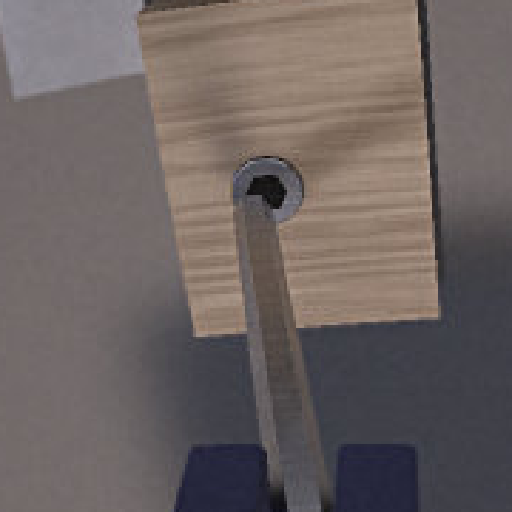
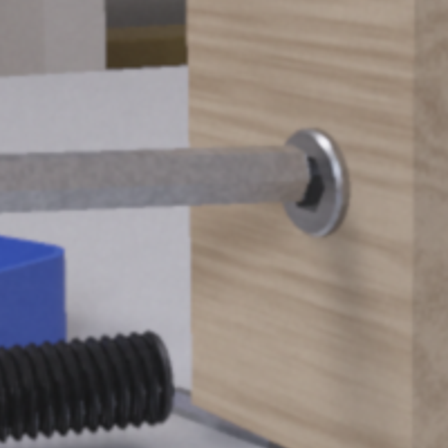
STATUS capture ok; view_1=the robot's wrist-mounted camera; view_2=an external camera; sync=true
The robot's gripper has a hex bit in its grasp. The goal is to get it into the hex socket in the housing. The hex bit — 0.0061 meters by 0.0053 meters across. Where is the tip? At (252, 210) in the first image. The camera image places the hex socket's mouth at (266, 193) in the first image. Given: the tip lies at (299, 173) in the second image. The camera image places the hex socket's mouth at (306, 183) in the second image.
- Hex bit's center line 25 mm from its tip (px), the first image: (264, 283)
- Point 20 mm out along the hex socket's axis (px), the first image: (251, 244)
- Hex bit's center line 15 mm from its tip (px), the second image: (163, 177)
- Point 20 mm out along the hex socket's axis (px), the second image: (142, 204)
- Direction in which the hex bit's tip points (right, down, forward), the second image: [0.96, -0.02, 0.29]
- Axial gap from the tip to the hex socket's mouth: 2.4 mm
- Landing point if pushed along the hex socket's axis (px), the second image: (318, 170)
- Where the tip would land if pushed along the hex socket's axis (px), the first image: (254, 204)
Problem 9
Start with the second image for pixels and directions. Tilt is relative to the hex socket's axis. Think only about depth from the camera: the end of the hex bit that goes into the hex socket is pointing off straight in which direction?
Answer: Toward the camera
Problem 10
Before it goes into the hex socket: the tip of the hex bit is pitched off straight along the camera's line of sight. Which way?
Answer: Toward the lens
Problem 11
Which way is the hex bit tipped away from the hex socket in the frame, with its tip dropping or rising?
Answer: dropping
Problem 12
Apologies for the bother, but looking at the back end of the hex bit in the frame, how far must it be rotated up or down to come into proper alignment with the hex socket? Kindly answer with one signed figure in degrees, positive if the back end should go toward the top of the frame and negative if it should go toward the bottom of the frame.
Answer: -5°
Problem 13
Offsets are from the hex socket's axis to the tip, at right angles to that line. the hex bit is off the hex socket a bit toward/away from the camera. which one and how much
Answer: toward, 2.5 mm
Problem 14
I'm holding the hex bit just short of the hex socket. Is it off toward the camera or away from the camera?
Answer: It's off toward the camera.
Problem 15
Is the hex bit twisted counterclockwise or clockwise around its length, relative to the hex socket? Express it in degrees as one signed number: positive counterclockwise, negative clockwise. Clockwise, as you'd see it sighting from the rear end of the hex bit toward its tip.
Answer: -5
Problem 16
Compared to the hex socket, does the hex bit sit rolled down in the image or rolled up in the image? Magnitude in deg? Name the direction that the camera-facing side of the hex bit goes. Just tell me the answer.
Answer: Down, 5 deg
